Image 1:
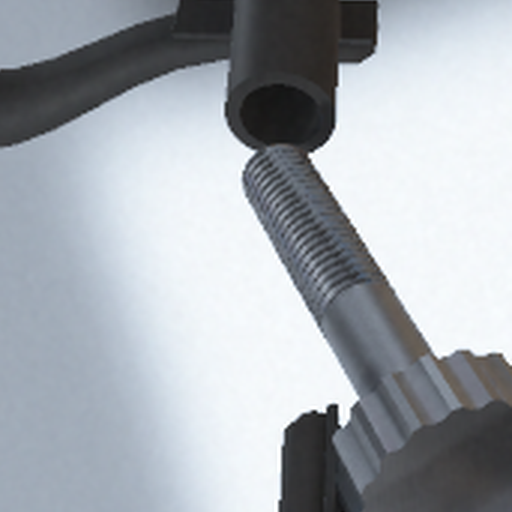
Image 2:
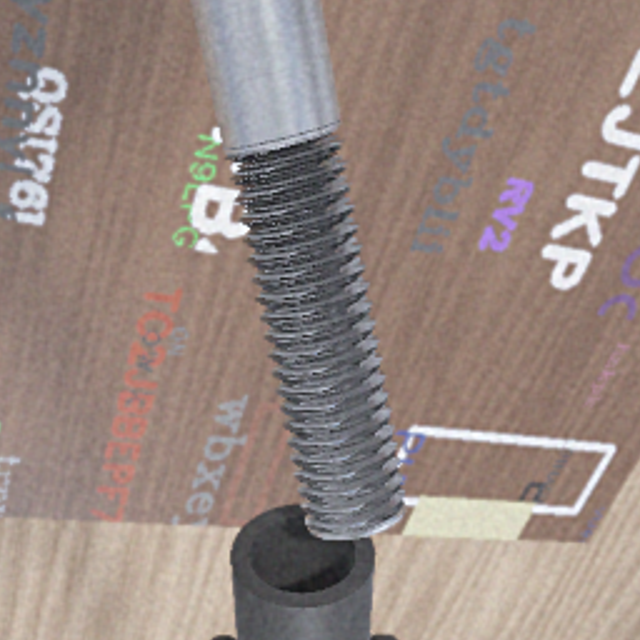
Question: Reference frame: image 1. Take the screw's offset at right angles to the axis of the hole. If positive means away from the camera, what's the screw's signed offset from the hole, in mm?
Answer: +4.2 mm

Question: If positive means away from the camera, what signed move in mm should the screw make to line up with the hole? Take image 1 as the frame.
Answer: -4.2 mm

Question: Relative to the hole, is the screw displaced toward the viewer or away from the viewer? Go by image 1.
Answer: Away from the viewer

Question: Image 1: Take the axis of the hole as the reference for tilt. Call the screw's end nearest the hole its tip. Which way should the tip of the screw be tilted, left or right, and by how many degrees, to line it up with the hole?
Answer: Right, 19 degrees

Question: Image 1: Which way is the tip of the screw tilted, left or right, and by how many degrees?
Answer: Left, 19 degrees

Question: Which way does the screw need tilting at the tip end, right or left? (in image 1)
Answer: Right

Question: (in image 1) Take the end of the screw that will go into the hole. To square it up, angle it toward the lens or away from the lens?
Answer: Toward the lens

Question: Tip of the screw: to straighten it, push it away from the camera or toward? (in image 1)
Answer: Toward
